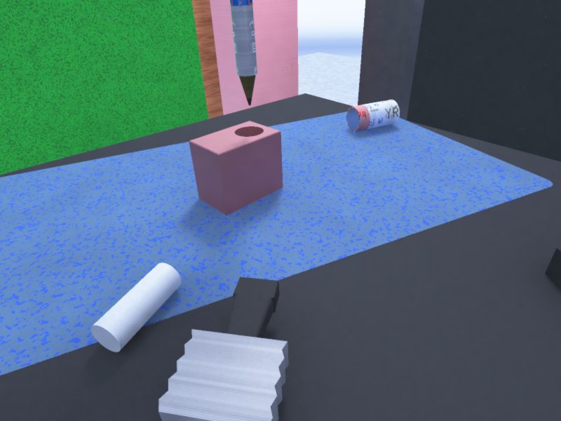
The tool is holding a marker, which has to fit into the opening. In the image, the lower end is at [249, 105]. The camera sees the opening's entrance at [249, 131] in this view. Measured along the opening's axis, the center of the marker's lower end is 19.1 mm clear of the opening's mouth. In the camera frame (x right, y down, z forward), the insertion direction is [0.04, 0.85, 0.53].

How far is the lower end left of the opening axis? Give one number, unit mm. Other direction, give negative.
-2.0
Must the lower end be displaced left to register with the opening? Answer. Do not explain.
Yes
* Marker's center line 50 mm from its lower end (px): [243, 26]
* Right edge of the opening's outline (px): [263, 130]
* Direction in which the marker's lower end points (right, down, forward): [0.04, 0.85, 0.53]
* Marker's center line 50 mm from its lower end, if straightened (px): [243, 26]
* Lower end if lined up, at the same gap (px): [246, 105]
